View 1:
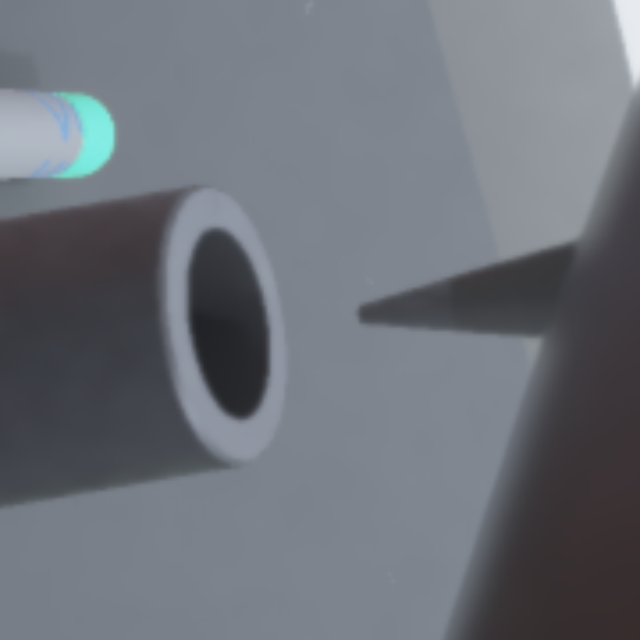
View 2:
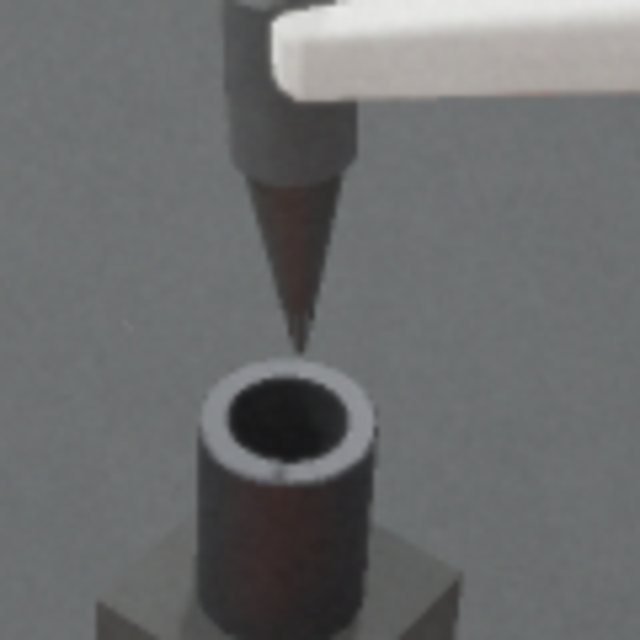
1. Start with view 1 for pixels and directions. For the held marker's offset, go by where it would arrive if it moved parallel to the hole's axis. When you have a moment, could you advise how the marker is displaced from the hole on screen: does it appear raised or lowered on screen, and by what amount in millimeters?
Lowered, 1.1 mm

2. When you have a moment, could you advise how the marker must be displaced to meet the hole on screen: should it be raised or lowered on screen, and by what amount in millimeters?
Raised, 1.1 mm

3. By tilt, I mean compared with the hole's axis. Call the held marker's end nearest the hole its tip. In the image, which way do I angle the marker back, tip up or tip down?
Tip down

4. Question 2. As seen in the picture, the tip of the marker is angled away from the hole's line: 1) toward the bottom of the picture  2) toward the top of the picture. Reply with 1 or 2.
2

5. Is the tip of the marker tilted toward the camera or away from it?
toward

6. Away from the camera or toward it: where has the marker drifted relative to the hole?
Toward it

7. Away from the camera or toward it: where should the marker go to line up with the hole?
Away from it

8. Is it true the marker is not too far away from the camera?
Yes
